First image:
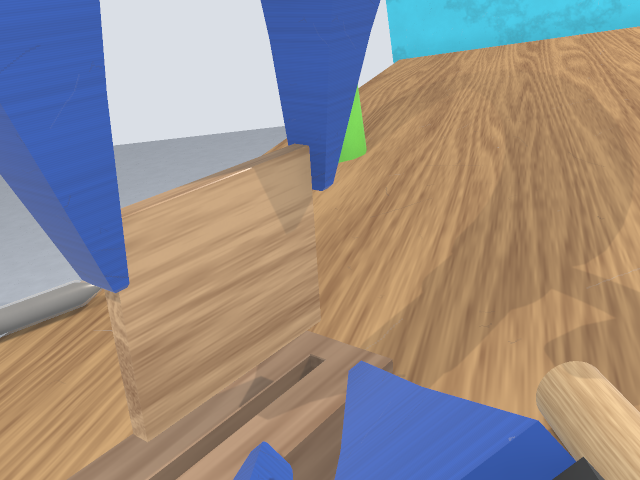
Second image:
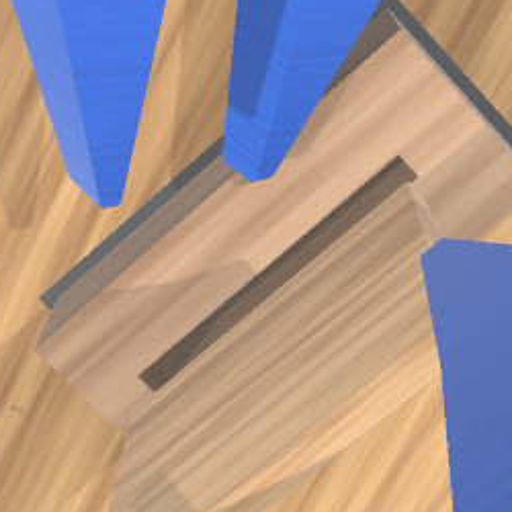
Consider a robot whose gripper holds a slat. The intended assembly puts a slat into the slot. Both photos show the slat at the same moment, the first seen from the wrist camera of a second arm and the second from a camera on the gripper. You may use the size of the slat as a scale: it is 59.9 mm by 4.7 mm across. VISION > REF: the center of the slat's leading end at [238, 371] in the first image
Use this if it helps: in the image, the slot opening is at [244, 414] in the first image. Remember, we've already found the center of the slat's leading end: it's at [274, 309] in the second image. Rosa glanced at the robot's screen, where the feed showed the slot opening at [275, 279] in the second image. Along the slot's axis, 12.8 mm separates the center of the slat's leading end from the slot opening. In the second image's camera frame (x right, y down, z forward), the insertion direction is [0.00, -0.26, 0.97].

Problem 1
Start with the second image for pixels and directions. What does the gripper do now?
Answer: It's lined up and straight, so slide it straight in.
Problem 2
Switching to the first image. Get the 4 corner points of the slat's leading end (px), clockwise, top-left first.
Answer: [133, 435], [307, 316], [321, 321], [147, 443]
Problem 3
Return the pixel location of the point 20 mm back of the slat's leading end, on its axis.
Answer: [229, 297]
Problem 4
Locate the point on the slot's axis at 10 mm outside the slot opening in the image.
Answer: [239, 380]
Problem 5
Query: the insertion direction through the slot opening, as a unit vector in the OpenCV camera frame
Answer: [0.07, 0.92, 0.39]
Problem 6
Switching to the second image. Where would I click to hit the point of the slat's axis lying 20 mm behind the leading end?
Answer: [274, 368]
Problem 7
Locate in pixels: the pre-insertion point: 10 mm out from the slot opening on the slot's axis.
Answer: [275, 303]
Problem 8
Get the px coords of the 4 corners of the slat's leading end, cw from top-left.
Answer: [131, 411], [407, 181], [426, 202], [151, 430]
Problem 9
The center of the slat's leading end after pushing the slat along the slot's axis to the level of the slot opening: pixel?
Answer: [274, 278]
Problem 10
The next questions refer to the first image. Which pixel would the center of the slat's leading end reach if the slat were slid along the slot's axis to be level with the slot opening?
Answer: [244, 414]
